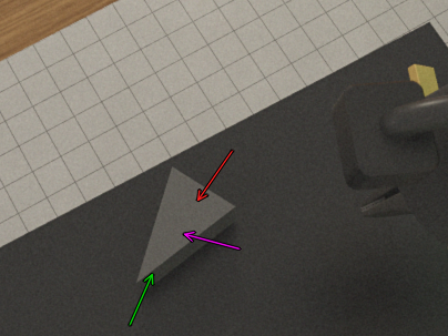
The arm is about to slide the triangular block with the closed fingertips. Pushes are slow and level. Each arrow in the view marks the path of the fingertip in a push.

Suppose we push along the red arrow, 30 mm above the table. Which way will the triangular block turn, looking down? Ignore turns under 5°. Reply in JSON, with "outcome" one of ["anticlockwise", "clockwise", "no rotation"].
{"outcome": "no rotation"}

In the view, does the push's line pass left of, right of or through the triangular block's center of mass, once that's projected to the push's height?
Through it

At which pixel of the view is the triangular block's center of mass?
(182, 225)

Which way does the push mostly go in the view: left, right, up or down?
down

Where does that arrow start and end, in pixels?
From (232, 151) to (198, 200)
